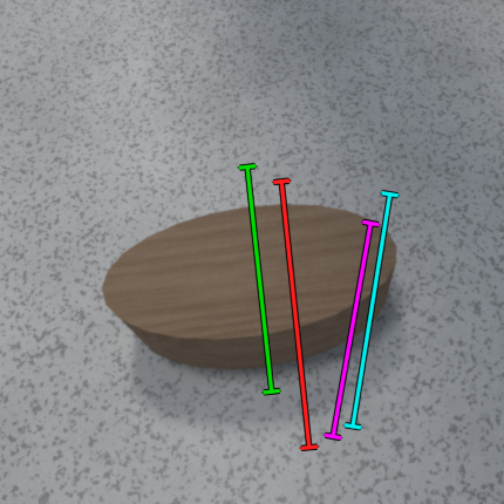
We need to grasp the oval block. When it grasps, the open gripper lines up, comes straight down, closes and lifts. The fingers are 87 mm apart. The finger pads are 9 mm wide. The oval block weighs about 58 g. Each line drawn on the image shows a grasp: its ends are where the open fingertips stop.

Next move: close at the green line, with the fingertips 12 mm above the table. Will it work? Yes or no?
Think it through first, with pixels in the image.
Open fingertips: (247, 166) and (271, 391)
Way in: clear.
The fingers overlap it by 20 mm from their tips.
Width at the pads: 43 mm
Once gripped, the pads press on it head-on.
Weight: about 58 g
Center of mass: (258, 288), 1 mm horizontally from the middle of where it's gripped
The pads can hold that.
Answer: Yes
